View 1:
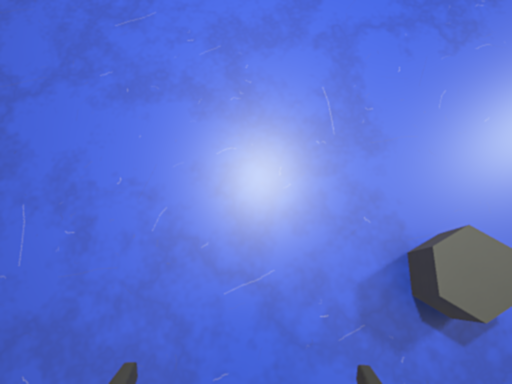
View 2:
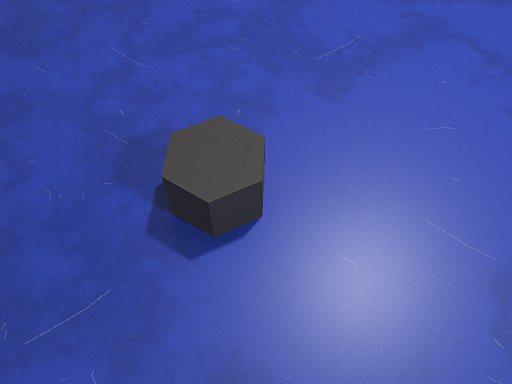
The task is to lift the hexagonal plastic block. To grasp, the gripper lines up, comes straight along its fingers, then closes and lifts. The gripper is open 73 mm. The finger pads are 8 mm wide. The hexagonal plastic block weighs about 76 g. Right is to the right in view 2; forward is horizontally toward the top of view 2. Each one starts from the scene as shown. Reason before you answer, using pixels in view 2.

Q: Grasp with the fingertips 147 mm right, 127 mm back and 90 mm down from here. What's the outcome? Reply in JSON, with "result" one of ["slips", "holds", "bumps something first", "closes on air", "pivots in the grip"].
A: Open fingertips: (266, 139) and (337, 238)
Their height above the table: 31 mm
Way in: a finger hits the hexagonal plastic block at (256, 137).
Answer: {"result": "bumps something first"}

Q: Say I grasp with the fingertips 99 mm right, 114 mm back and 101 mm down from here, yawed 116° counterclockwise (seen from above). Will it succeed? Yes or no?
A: Open fingertips: (168, 224) and (251, 140)
Their height above the table: 19 mm
Way in: clear.
The fingers overlap it by 21 mm from their tips.
Width at the pads: 52 mm
Once gripped, the pads press on it head-on.
Weight: about 76 g
Center of mass: (217, 175)
The pads can hold that.
Answer: Yes
